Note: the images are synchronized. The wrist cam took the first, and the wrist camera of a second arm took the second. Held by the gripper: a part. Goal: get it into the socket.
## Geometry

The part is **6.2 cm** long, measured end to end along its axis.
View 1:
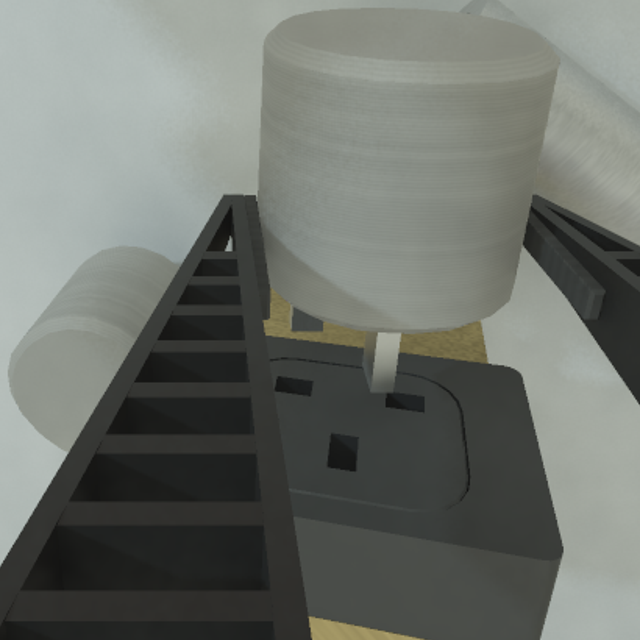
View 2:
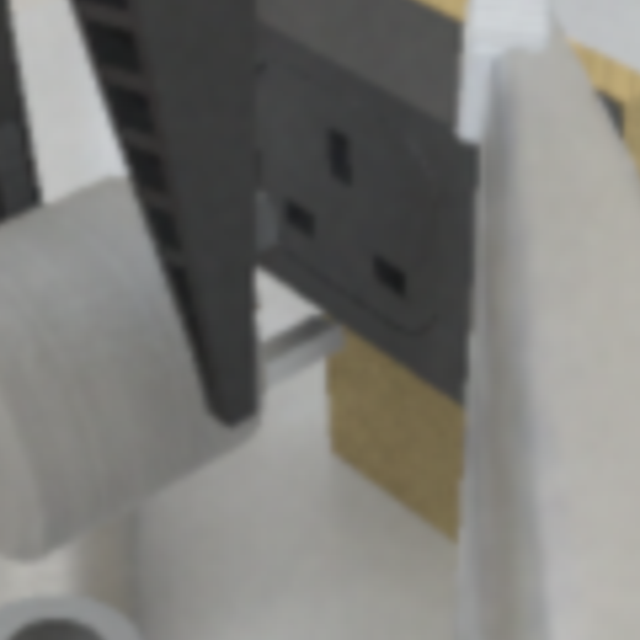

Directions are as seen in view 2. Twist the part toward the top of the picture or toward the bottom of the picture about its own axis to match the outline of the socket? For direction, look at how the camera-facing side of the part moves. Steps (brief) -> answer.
Across its tip, its midline runs from (263, 190) to (292, 321)
Matched to the socket, that would run from (274, 195) to (281, 315)
So it's rolled about 13° toward the top of the picture
=> Down
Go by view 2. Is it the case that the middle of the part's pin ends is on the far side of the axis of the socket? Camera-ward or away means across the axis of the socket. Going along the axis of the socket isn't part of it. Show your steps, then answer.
View 2: tip at (278, 257), socket at (341, 197)
View 1: tip at (369, 356), socket at (345, 424)
Let g be the gap along the axis, d the offset away from view 2's camera, and s the offset downward in view 2
s ≈ 3.6 mm
In view 2 it looks 13.1 mm out along the axis: 0.85 g + 0.52 d = 13.1
In view 1 it looks 3.1 mm across the axis (right is positive): 0.75 d - 0.67 s = 3.1
Solving: g = 10.9 mm, d = 7.3 mm
=> Yes
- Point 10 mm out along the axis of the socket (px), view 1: (349, 381)
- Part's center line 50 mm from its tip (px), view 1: (398, 104)
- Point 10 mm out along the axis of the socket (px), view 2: (292, 223)
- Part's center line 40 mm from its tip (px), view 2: (66, 365)
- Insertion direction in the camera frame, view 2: [0.69, -0.37, 0.62]
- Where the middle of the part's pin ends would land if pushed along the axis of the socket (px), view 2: (330, 229)
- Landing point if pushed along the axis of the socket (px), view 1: (364, 401)
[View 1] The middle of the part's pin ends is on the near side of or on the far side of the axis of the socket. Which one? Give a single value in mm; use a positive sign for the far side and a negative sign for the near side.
7.7
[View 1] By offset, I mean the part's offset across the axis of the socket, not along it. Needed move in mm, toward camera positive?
7.7 mm
